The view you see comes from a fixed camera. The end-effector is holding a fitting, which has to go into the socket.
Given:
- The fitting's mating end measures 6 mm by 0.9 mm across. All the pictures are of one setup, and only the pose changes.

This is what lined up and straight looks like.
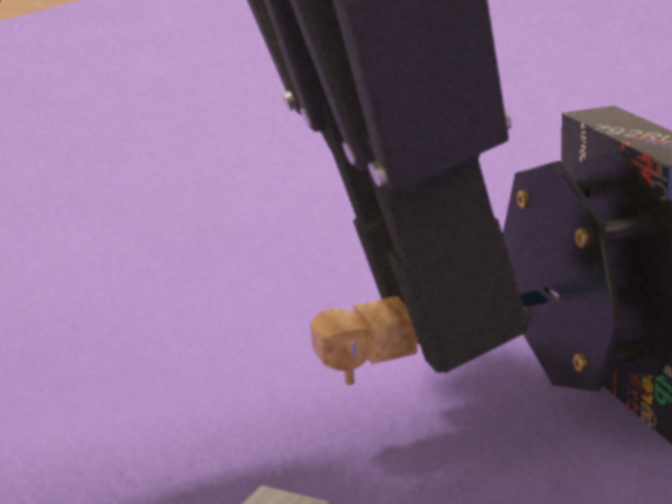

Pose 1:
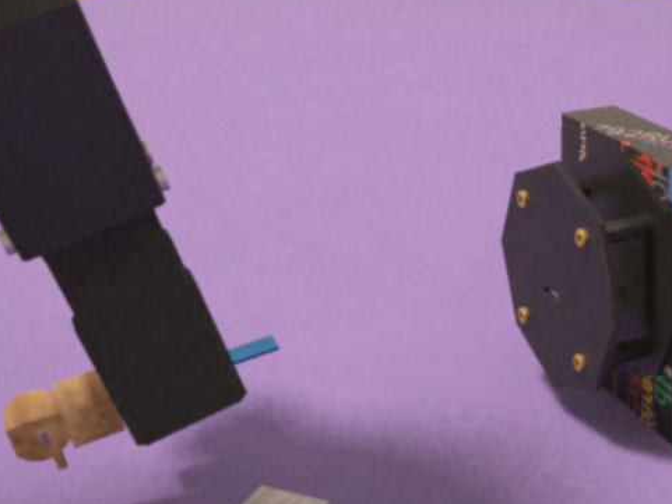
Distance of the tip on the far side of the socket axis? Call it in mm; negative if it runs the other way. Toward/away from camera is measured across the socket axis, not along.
0.8
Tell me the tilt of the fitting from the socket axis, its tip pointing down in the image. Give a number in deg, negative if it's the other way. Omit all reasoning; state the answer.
-7

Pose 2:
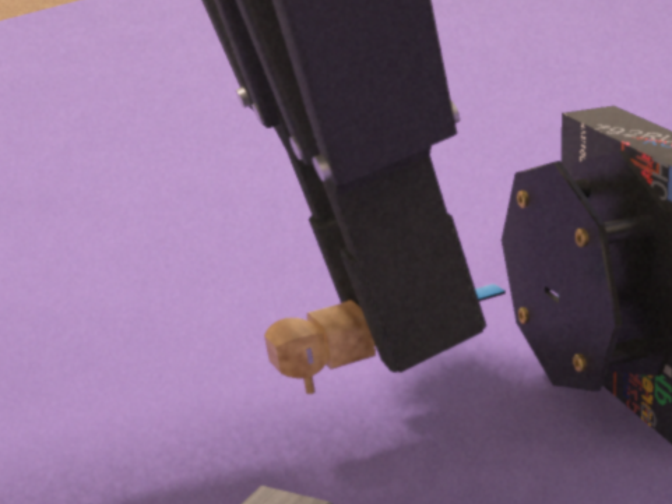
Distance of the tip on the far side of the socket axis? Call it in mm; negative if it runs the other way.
0.5
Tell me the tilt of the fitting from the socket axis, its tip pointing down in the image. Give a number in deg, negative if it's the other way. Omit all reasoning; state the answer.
-4

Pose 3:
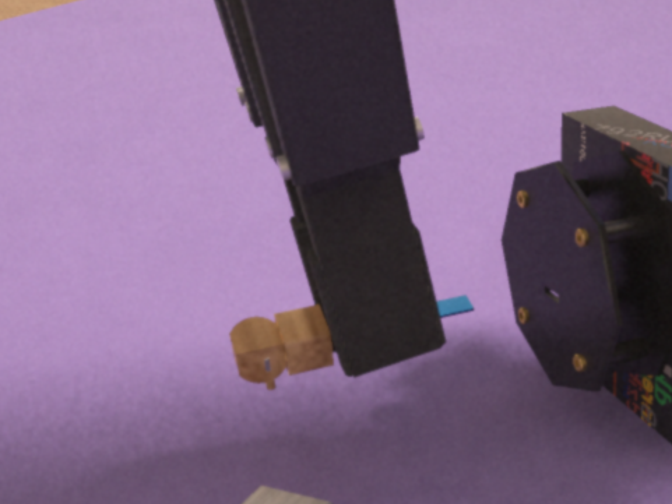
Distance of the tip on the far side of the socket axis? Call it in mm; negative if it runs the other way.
6.1
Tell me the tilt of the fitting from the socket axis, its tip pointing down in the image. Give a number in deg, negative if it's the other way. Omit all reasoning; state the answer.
-1

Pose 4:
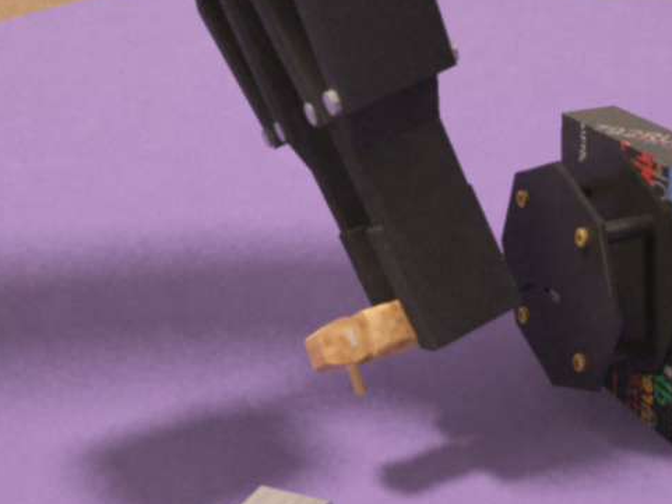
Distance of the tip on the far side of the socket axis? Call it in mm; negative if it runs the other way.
-1.5
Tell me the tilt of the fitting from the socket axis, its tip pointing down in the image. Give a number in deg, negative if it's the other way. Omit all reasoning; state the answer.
-5

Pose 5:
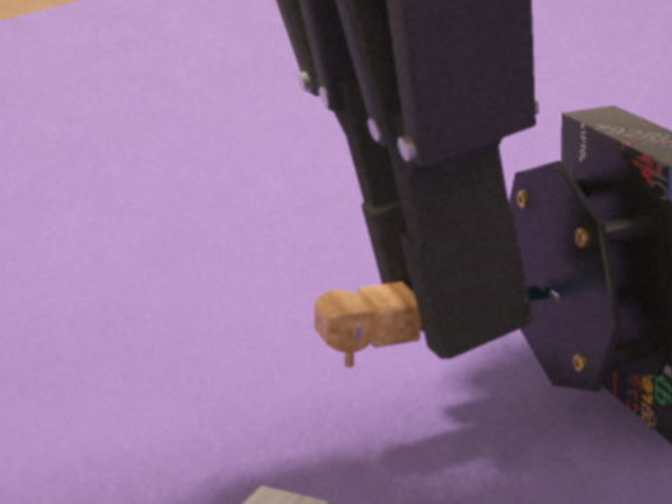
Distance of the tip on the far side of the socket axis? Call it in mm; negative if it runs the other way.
1.8
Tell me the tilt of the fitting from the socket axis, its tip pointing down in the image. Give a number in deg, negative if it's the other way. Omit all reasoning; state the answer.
3

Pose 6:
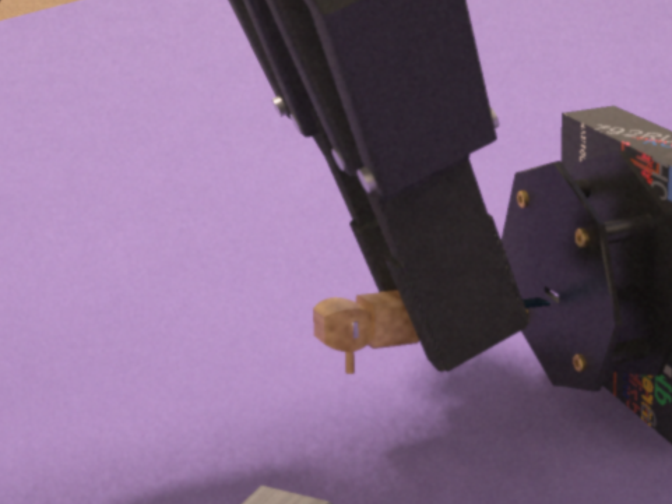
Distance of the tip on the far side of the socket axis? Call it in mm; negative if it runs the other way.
0.8
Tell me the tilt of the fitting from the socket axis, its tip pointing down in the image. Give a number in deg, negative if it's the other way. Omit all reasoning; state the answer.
5

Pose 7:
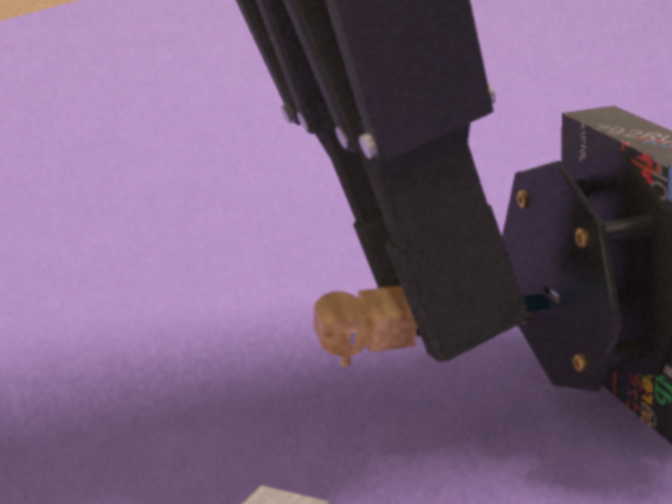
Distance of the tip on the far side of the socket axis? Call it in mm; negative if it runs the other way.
3.0
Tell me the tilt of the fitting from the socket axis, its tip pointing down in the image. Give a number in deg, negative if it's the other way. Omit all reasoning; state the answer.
5
